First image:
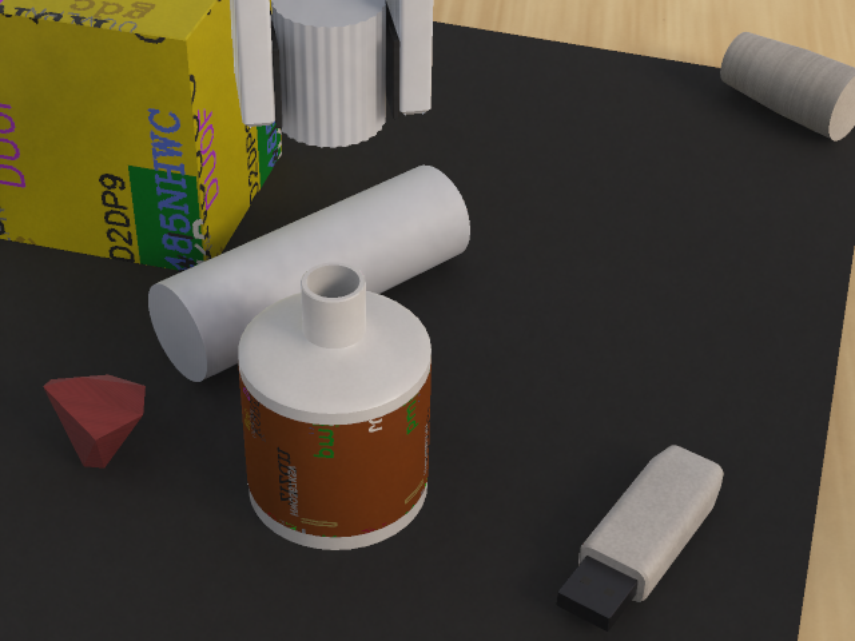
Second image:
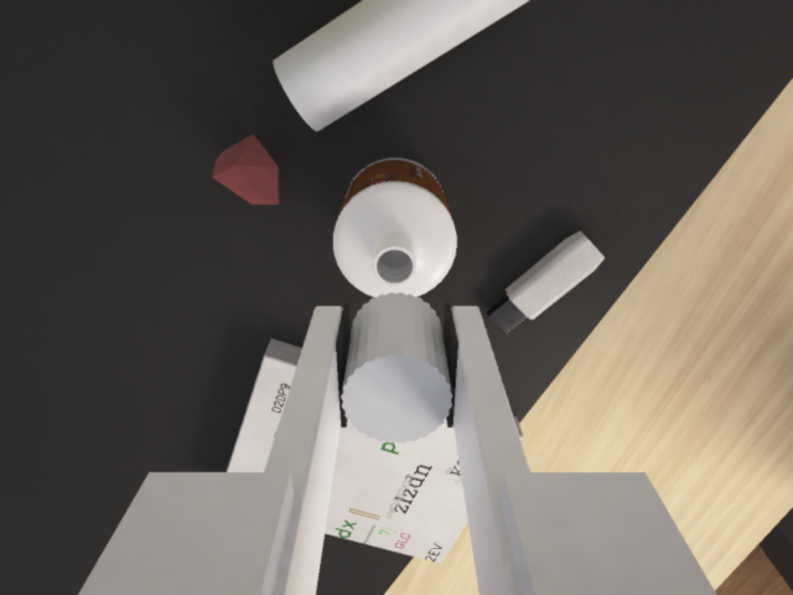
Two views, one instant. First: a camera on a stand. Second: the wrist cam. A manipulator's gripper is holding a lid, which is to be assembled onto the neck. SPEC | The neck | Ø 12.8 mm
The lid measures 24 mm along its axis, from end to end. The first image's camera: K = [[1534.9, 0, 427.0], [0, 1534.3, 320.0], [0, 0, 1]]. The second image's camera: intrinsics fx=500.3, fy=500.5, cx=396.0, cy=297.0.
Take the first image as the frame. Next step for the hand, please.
It's lined up and straight, so push it straight on.
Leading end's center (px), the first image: (331, 117)
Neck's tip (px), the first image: (333, 281)
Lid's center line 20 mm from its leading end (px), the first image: (329, 19)
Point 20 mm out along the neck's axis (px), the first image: (331, 197)
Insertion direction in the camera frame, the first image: [-0.02, 0.77, 0.63]
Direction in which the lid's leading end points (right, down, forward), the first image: [-0.02, 0.77, 0.64]
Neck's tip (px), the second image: (394, 266)
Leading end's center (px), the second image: (396, 332)
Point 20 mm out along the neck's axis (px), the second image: (394, 298)
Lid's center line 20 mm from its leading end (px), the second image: (396, 387)
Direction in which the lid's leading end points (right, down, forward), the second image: [0.00, -0.45, 0.89]
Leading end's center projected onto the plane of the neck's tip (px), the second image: (396, 265)
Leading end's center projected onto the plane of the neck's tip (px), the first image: (335, 279)
